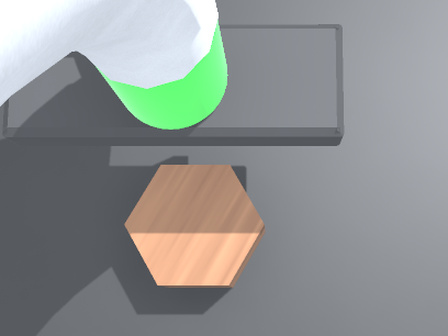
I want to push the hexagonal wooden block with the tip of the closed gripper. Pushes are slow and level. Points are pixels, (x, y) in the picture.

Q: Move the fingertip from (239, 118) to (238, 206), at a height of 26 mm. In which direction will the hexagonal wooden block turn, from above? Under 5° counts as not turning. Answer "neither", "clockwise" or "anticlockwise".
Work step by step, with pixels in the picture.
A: In the picture, it goes mostly down.
The center of mass is at (198, 228).
The push's line passes right of the center of mass.
Pushing down, right of the center of mass, turns it clockwise.
Answer: clockwise
